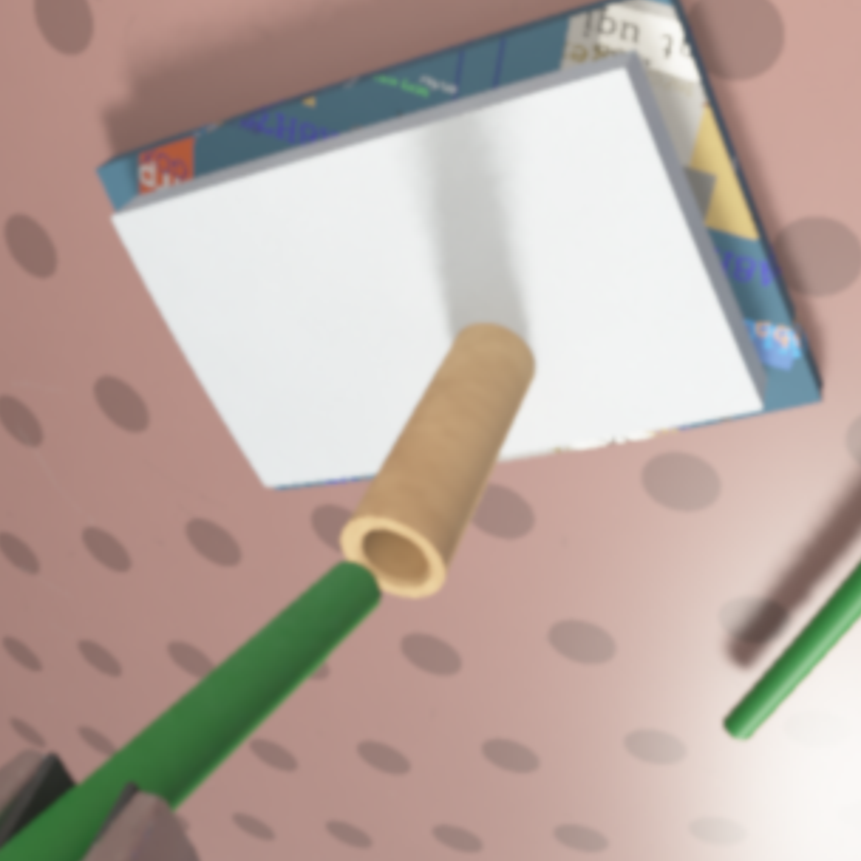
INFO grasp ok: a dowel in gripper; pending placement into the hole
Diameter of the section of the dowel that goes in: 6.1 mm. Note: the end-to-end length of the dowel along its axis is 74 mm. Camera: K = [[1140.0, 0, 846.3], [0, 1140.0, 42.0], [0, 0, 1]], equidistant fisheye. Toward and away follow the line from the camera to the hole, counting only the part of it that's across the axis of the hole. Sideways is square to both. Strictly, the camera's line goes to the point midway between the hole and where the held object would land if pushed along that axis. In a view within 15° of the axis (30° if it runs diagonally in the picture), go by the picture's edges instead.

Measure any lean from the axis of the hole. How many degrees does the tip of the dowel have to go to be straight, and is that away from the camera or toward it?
18°, toward the camera

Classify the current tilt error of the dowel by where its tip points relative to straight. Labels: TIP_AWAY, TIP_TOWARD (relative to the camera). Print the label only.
TIP_AWAY

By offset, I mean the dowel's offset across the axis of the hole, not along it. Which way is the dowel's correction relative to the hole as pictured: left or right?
Right

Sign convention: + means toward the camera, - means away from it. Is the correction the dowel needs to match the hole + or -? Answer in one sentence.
The correction is -.

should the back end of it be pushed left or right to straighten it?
right

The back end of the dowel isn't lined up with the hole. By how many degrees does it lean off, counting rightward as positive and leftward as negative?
-11°
